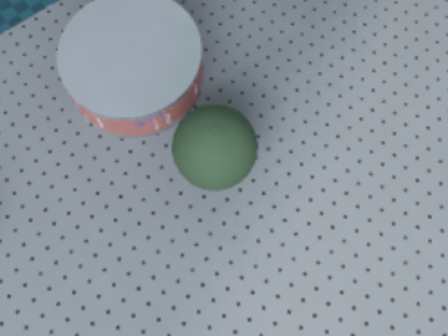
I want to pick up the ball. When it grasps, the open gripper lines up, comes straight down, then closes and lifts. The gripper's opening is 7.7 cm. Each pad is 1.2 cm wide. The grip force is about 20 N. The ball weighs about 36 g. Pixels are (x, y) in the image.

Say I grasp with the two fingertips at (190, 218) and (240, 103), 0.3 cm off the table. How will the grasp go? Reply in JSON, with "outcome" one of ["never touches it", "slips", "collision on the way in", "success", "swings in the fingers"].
{"outcome": "success"}
